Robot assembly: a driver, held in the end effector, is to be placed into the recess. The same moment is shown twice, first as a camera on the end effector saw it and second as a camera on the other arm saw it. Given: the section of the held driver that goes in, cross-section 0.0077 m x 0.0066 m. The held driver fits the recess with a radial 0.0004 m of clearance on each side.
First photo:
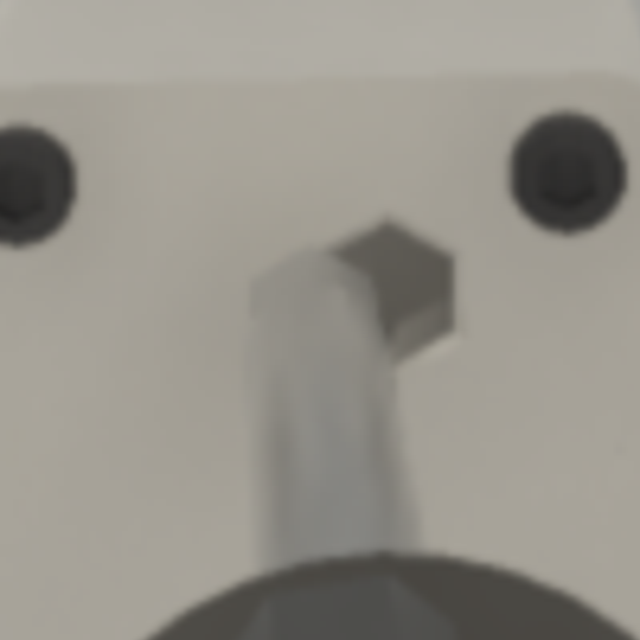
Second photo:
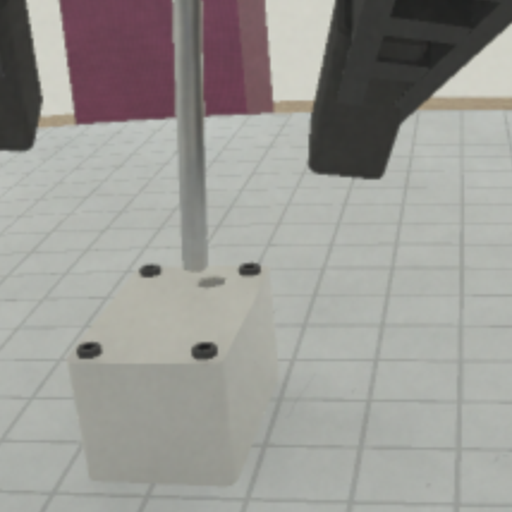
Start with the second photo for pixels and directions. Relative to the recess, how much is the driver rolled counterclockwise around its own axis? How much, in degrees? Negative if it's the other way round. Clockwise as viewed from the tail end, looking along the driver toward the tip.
0
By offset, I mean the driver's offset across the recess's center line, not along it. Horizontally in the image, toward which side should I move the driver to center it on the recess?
The right.
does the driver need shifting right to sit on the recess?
yes
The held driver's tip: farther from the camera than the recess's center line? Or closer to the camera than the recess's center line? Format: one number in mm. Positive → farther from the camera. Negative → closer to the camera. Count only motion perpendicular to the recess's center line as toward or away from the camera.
1.6
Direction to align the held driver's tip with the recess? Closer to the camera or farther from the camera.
closer
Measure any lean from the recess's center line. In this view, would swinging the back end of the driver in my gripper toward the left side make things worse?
No
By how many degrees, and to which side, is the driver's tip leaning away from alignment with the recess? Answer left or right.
4 degrees, left
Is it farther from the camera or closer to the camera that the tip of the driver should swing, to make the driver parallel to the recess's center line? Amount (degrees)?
1° farther
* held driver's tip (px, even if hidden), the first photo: (310, 311)
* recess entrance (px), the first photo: (388, 298)
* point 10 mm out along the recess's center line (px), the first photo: (386, 348)
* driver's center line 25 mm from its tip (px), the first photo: (324, 432)
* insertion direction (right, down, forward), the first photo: [0.00, -0.05, 1.00]
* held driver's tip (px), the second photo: (195, 268)
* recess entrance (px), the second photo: (210, 281)
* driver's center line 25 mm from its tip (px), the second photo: (192, 184)
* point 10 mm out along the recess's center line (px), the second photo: (207, 249)
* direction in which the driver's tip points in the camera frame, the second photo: [0.00, 0.87, 0.49]
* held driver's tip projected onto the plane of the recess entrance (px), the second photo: (197, 281)
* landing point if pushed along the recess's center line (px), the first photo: (312, 292)
